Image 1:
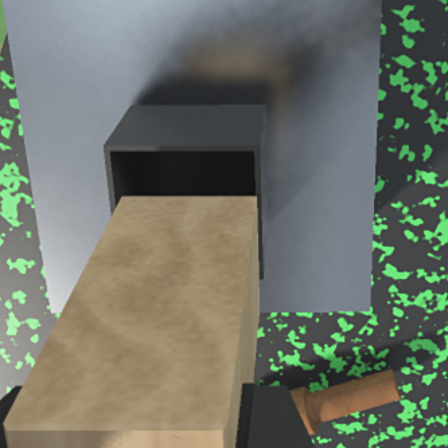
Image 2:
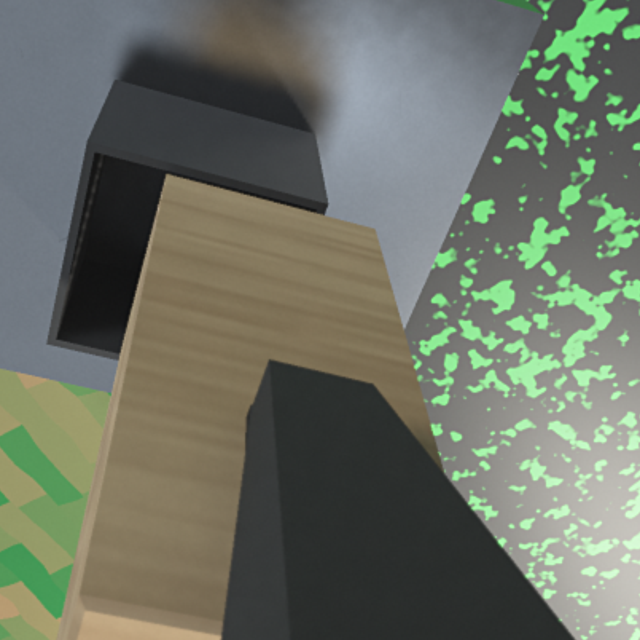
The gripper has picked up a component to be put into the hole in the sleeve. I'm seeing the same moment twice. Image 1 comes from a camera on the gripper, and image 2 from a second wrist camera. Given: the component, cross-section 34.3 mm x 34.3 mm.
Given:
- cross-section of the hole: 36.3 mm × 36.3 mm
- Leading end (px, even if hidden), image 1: (193, 253)
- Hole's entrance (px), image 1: (186, 215)
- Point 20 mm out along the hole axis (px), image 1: (173, 254)
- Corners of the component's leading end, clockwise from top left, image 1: (125, 197), (254, 197), (257, 306), (136, 306)
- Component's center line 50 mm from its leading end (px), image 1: (159, 381)
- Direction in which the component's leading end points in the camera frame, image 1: [0.00, -0.37, 0.93]
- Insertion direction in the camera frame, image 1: [0.00, -0.37, 0.93]
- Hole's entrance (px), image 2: (180, 277)
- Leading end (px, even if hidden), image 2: (243, 289)
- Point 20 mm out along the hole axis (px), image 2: (171, 344)
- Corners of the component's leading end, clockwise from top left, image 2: (170, 177), (368, 229), (306, 387), (126, 345)
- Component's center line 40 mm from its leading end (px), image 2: (241, 451)
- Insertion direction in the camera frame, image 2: [0.00, -0.50, 0.87]
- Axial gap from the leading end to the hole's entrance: 1.7 mm
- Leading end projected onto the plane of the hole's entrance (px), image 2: (243, 284)
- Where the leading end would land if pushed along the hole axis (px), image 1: (194, 250)
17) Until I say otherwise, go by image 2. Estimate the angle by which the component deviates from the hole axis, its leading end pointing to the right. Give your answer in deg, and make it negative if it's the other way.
0
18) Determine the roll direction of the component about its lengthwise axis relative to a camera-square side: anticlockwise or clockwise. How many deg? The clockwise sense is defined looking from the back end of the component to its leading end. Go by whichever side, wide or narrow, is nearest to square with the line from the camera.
Clockwise, 15 deg
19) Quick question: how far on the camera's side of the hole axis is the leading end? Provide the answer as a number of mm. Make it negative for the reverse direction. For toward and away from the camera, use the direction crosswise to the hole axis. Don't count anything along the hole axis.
-0.5
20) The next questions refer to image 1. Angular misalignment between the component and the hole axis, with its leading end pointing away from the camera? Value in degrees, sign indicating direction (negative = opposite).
0
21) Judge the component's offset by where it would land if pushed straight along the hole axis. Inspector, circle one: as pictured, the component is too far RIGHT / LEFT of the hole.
Right
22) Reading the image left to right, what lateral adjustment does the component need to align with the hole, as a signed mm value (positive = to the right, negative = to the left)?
-4.6 mm
